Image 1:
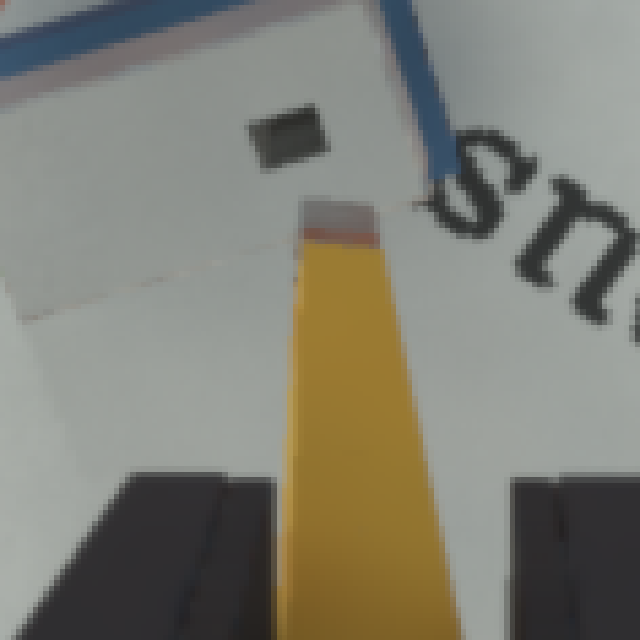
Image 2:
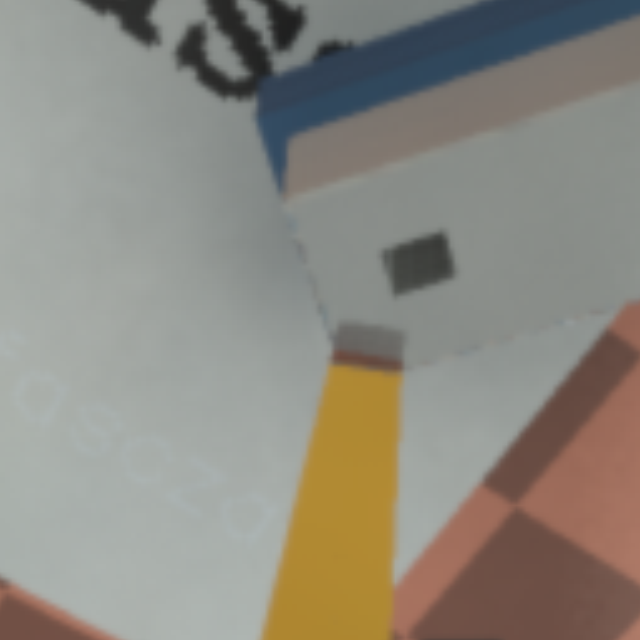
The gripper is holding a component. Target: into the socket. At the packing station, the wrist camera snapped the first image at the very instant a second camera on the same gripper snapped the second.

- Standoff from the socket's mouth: 0.014 m
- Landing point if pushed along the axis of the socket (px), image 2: (372, 248)
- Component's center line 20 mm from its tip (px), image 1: (342, 345)
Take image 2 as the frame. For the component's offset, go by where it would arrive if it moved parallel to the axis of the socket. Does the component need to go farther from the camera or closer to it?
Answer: Farther from the camera, by 1 mm.
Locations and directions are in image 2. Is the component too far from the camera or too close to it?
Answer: Too close to the camera, by 1 mm.
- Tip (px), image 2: (370, 336)
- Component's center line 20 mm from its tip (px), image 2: (352, 462)
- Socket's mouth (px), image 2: (418, 264)
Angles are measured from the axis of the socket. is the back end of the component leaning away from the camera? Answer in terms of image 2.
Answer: no
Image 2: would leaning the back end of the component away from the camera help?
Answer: yes
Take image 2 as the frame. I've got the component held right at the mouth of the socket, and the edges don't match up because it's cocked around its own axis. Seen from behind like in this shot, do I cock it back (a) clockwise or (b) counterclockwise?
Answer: b
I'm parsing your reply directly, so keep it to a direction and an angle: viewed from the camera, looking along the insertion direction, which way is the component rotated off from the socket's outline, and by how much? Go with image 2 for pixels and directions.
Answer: clockwise 25°
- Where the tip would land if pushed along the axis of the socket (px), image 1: (338, 154)
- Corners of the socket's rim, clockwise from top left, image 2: (379, 251), (444, 230), (457, 277), (393, 297)
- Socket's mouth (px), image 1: (288, 138)
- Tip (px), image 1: (333, 211)
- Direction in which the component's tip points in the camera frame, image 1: [-0.09, -0.32, 0.94]
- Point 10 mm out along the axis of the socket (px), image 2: (419, 324)
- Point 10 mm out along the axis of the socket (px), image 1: (281, 176)
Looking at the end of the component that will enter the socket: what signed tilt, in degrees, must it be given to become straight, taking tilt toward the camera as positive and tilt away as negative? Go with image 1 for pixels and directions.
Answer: -4°
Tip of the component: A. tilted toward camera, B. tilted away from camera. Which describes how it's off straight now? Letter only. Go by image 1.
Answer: A
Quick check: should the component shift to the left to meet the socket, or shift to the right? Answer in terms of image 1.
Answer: It should shift to the left.
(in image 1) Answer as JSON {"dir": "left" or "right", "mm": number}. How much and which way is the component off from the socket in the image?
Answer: {"dir": "right", "mm": 4}
